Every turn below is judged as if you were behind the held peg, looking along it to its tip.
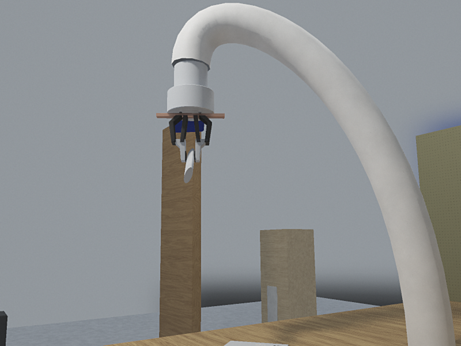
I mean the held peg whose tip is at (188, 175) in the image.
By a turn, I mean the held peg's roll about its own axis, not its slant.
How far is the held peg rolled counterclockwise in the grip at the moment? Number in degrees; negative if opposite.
+19.5
